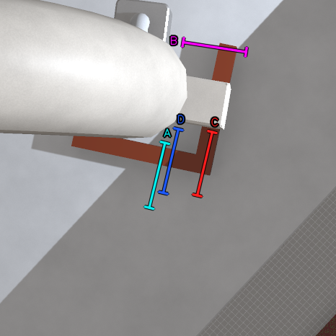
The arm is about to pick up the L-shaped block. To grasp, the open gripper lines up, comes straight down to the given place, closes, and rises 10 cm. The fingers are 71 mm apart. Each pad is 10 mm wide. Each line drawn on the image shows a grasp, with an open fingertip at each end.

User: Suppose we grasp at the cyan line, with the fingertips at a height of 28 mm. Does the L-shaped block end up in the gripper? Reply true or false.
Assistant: false
